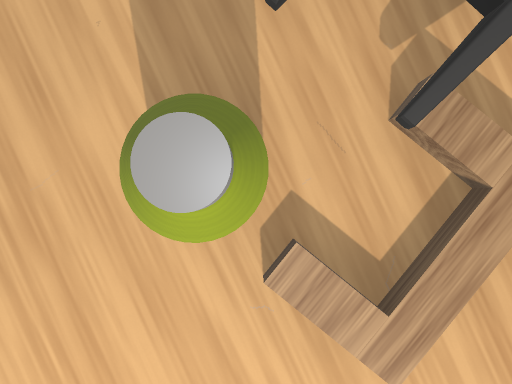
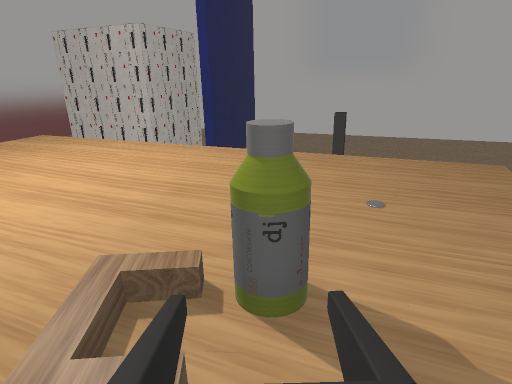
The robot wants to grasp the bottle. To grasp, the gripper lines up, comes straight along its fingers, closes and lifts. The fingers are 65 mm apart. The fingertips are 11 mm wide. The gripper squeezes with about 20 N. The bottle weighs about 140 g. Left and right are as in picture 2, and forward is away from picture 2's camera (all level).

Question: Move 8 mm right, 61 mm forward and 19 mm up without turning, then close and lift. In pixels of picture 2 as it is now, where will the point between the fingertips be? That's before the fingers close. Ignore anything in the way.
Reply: [269, 212]

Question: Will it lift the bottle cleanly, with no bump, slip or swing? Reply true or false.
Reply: true

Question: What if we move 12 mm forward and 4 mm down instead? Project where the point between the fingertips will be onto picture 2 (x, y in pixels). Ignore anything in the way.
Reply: [257, 292]

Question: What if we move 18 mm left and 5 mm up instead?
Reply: [217, 293]

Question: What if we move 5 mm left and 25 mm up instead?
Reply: [244, 254]

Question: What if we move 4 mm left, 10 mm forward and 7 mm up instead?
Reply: [249, 276]

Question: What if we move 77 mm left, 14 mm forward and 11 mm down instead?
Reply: [108, 304]

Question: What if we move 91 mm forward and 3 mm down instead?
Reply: [256, 223]

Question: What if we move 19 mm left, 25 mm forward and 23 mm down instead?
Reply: [224, 306]
